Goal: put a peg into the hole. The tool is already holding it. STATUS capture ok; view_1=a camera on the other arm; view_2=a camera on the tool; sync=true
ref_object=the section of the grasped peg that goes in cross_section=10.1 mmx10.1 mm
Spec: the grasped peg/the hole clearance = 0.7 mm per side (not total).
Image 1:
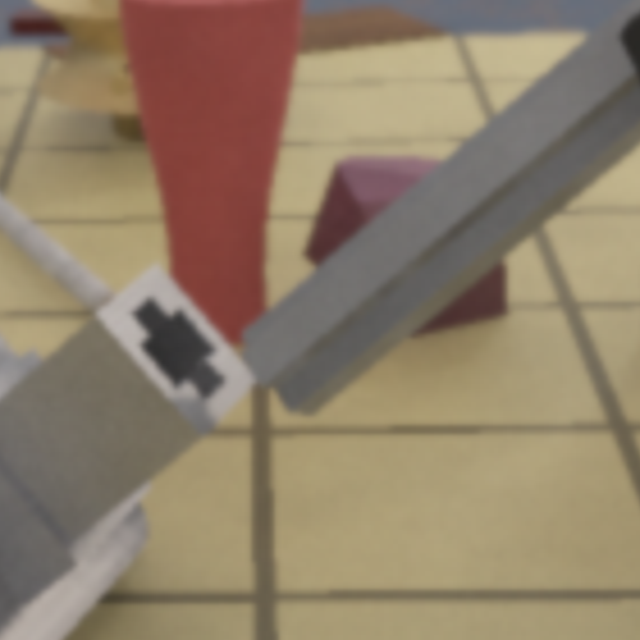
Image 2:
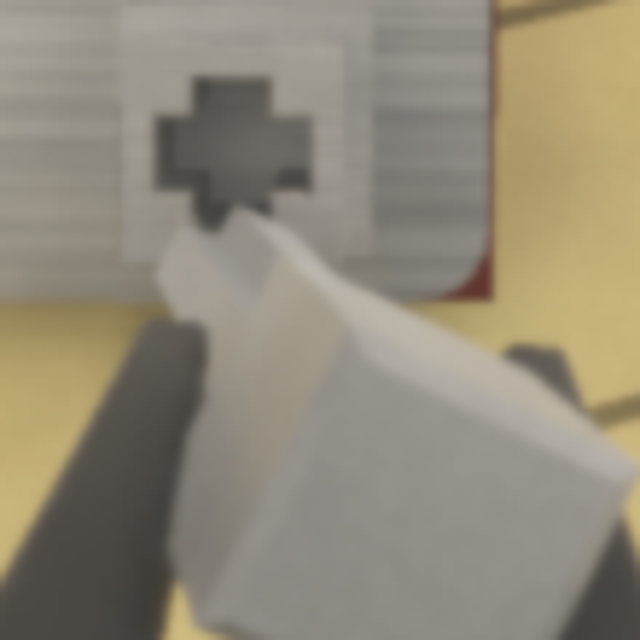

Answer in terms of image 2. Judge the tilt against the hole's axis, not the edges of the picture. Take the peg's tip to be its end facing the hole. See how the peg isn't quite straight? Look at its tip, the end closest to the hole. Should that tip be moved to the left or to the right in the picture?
Right
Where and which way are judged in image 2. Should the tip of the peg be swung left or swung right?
It should be swung right.
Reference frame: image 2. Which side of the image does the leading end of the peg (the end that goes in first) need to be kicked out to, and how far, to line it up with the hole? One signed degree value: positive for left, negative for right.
-8°
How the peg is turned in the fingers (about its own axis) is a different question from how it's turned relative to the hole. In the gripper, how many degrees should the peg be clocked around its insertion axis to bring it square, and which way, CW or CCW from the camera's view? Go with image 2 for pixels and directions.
23° CCW
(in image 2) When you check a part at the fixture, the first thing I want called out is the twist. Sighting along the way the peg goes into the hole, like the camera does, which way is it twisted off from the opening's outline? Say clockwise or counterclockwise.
clockwise
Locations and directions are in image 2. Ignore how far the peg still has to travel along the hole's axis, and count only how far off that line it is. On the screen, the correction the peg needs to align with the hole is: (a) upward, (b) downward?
(a) upward
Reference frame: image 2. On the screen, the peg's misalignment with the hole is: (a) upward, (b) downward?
(b) downward
